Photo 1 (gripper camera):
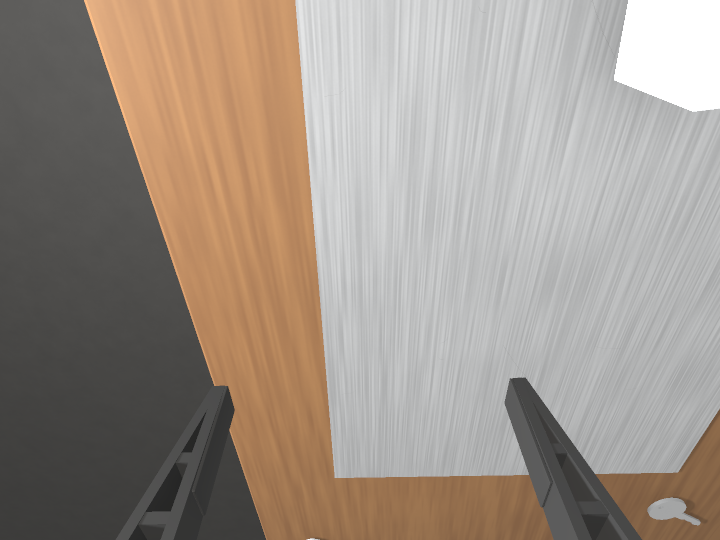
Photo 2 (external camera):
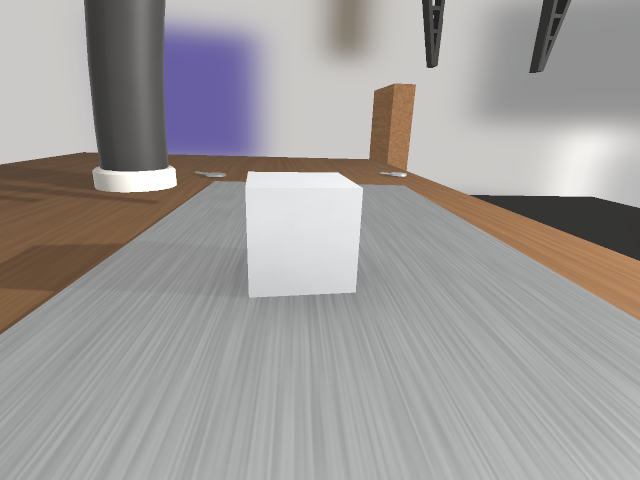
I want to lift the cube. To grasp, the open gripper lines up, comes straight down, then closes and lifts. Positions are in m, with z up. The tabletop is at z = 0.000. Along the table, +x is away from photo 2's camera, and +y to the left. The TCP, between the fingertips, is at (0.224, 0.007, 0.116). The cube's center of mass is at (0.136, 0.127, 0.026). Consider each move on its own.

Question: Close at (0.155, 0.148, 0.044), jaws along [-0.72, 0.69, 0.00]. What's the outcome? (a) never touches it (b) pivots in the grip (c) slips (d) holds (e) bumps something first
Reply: c

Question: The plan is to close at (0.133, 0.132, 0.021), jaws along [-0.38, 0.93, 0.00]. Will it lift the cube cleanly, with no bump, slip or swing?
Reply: Yes.

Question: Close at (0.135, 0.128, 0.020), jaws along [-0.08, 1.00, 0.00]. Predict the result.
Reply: It's held firmly, and lifts cleanly.

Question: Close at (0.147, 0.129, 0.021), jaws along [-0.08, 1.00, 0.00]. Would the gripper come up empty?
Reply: No

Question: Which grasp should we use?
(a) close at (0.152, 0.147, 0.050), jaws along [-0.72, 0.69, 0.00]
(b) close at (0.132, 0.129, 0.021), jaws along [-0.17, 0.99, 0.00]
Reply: (b)

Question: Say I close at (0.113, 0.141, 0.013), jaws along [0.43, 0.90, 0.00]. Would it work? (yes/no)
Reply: no

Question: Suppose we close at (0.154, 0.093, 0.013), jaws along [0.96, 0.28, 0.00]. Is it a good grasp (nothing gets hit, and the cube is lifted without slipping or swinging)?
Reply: No

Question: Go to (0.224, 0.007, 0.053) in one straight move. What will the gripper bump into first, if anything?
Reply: Nothing

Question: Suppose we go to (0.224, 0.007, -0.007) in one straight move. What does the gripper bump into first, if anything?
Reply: The table

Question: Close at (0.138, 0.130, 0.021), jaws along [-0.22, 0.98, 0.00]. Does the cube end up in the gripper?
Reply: Yes.

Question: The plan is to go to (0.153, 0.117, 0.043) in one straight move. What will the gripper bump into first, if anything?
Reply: The cube

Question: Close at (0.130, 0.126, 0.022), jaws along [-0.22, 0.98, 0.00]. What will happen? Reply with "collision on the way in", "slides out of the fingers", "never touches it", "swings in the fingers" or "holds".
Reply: holds
